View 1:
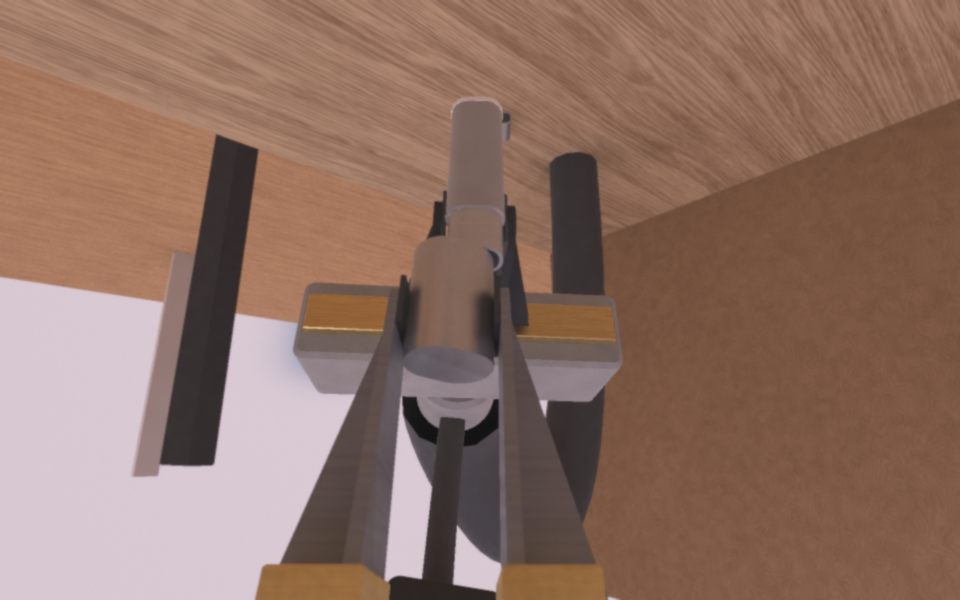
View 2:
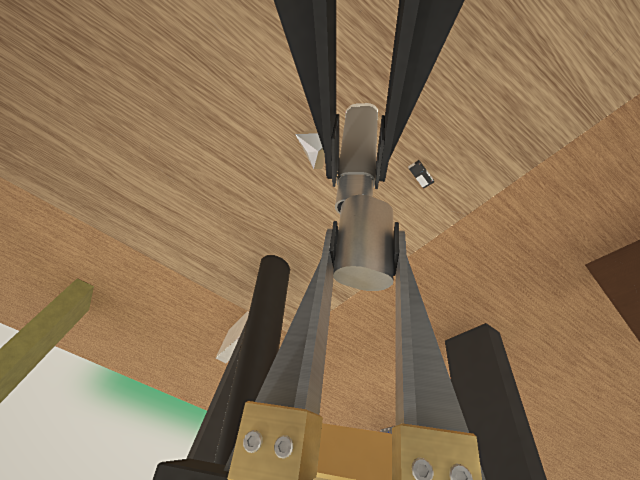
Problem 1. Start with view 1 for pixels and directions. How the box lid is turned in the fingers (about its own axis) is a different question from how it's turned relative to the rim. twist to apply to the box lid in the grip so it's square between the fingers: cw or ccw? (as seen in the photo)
ccw
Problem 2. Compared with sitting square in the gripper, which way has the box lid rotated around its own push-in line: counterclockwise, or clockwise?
It has rotated clockwise, by 29 degrees.
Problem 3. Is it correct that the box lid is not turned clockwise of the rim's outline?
No
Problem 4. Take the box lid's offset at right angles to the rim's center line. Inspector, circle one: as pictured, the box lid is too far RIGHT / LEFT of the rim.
Left
